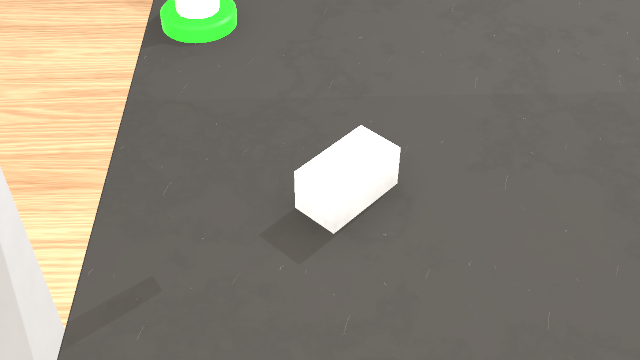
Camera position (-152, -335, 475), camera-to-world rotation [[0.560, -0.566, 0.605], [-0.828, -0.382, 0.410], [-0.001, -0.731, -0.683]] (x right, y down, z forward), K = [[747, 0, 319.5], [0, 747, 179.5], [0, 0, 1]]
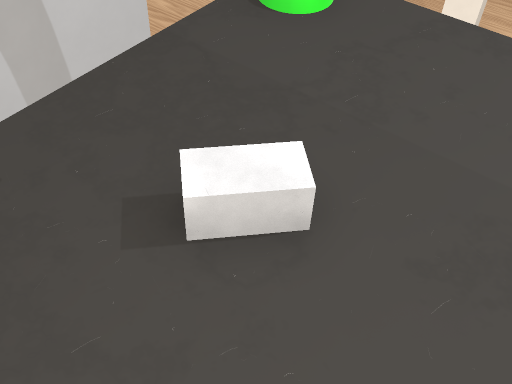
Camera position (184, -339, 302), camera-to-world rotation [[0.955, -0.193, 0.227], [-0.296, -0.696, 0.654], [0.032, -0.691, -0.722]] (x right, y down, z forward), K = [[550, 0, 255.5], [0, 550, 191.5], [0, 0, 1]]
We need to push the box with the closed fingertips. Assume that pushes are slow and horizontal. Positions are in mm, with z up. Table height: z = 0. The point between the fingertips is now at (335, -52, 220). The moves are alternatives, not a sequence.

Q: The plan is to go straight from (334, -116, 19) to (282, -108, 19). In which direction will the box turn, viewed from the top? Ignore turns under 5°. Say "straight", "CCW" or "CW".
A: CW

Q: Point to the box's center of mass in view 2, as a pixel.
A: (245, 190)

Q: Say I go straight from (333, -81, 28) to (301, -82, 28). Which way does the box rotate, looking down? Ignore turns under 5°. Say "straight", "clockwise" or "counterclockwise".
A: straight
